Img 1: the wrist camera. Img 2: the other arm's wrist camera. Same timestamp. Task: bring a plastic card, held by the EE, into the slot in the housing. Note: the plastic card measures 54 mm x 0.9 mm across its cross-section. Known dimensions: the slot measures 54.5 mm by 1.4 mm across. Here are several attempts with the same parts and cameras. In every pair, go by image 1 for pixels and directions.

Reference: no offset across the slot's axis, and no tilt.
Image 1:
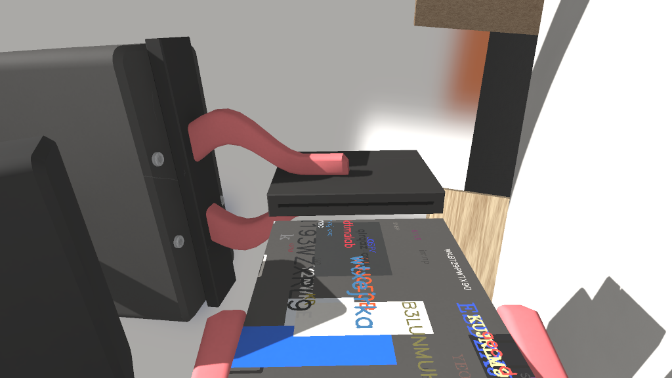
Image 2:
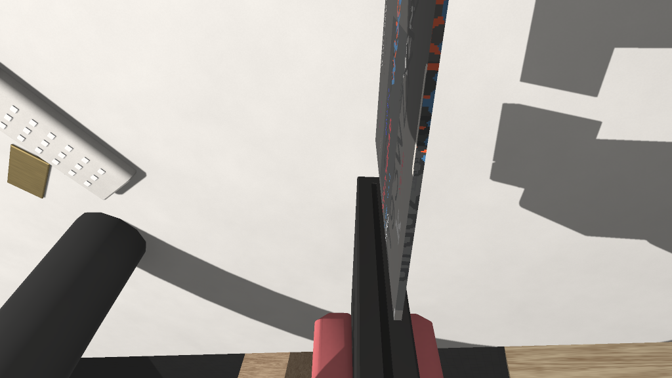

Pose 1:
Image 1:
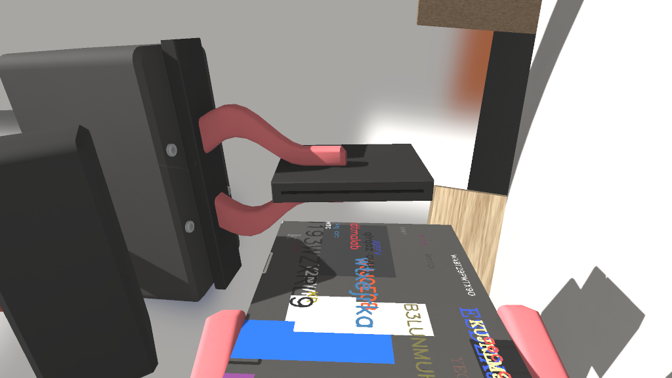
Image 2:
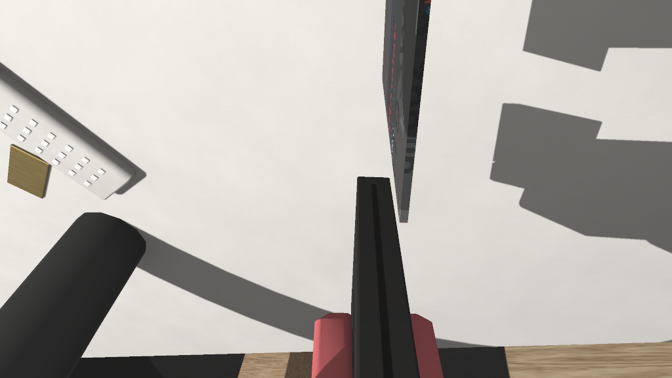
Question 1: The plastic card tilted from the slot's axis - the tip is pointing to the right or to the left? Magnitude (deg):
Right, 2 degrees
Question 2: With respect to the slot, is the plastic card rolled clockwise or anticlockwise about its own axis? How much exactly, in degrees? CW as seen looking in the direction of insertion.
Clockwise, 1 degree
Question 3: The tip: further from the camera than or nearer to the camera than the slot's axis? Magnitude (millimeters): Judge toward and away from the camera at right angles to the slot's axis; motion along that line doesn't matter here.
Further, 1 mm
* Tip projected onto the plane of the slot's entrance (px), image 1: (360, 192)

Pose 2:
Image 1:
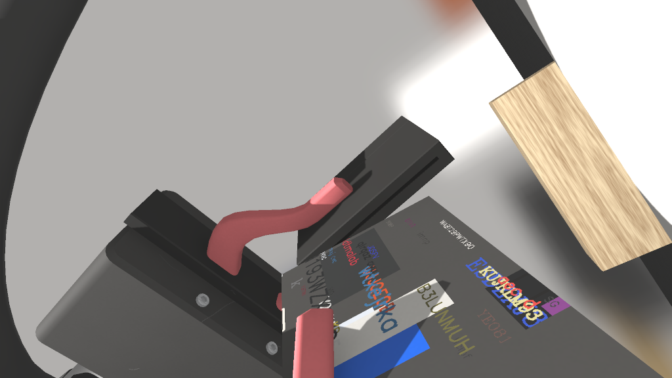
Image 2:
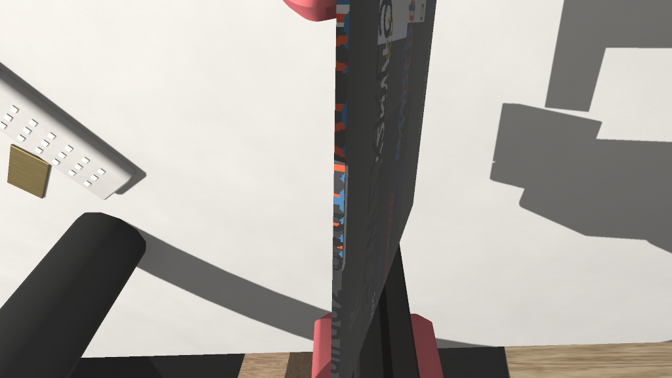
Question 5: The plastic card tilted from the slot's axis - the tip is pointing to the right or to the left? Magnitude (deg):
Left, 5 degrees
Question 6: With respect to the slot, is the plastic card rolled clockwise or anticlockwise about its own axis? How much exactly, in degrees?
Clockwise, 16 degrees
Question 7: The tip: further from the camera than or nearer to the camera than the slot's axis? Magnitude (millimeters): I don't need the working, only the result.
Further, 4 mm
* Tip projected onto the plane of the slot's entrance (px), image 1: (354, 232)

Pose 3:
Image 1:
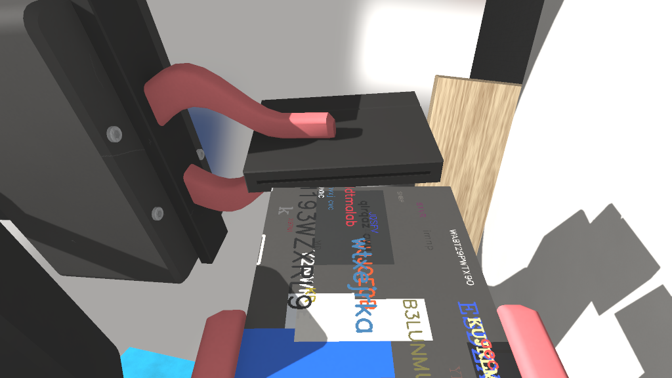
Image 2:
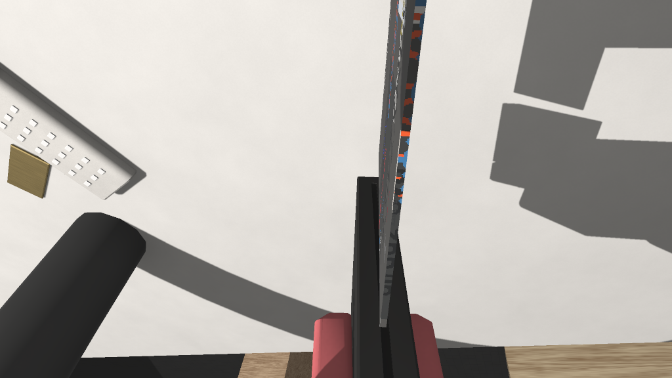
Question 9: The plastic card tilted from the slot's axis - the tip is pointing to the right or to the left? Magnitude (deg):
Right, 1 degree
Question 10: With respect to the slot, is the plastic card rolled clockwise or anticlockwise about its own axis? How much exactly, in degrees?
Clockwise, 2 degrees
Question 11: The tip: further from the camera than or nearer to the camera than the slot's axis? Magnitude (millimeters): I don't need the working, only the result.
Further, 1 mm
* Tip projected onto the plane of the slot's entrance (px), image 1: (359, 177)

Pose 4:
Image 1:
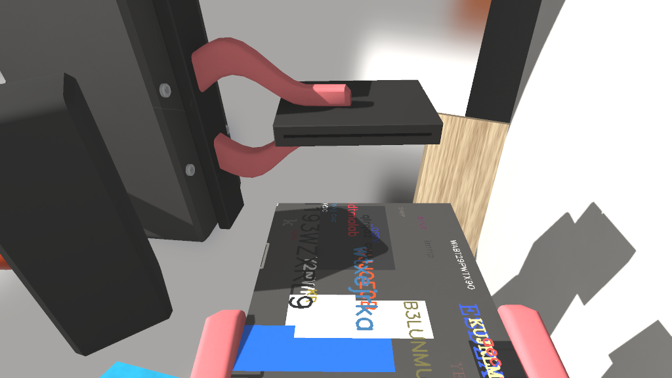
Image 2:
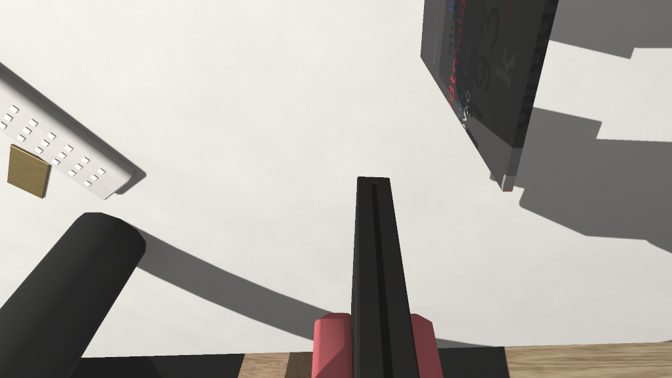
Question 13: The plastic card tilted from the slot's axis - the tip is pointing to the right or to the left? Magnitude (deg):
Right, 1 degree
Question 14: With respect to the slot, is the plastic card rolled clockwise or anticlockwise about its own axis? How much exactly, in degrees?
0 degrees
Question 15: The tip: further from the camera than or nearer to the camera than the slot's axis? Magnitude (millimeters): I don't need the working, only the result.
Further, 8 mm
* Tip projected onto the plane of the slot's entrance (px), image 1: (357, 155)
